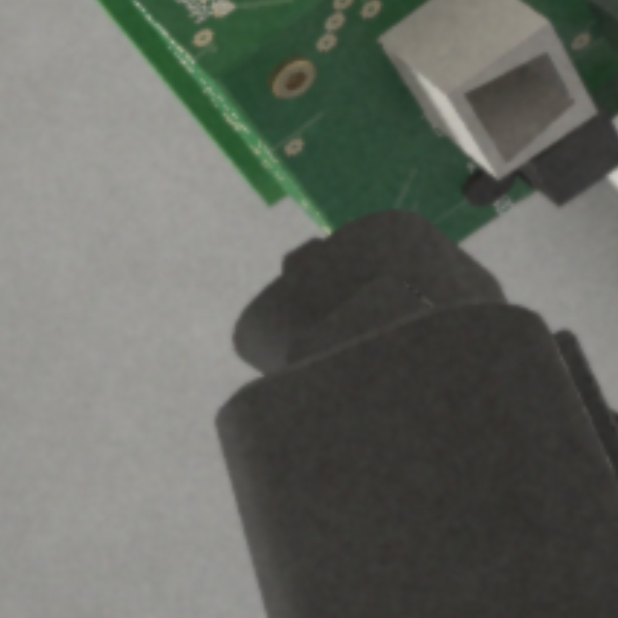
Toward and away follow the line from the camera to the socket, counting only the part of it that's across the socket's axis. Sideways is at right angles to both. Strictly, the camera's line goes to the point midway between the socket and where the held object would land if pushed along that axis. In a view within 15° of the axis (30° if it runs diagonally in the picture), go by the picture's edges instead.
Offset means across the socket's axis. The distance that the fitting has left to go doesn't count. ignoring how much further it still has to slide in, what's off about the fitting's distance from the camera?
it's too close
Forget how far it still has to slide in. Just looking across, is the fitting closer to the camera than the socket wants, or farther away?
closer
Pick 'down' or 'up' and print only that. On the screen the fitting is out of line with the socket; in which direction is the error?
down
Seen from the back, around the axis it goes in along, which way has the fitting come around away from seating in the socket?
Counterclockwise
